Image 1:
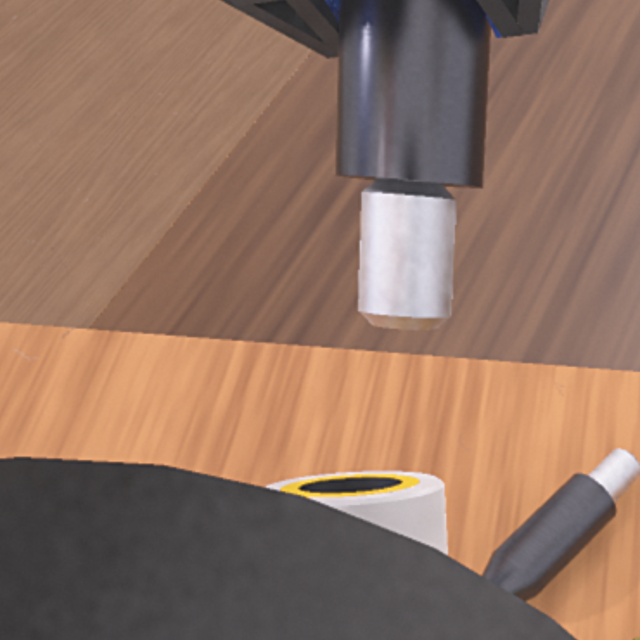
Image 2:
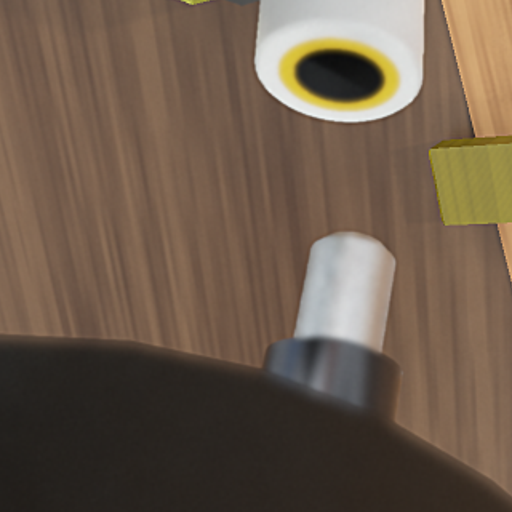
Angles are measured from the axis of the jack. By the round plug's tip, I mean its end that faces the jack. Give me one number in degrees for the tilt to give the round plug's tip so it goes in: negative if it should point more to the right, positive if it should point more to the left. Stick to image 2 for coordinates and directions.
+7°
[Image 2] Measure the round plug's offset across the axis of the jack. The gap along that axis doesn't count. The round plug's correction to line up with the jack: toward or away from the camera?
Toward
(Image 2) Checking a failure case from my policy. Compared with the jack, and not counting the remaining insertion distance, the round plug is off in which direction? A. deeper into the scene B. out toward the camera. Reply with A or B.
A
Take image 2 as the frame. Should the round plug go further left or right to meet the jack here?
left
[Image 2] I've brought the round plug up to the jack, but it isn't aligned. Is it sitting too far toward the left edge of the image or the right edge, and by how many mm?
The right edge, 2.5 mm
